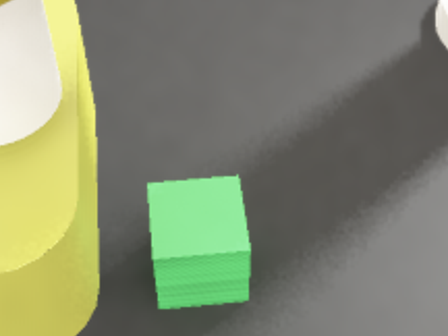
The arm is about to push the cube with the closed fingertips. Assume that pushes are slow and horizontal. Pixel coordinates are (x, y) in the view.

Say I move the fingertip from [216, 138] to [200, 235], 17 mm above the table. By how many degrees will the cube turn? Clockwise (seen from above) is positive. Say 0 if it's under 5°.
0
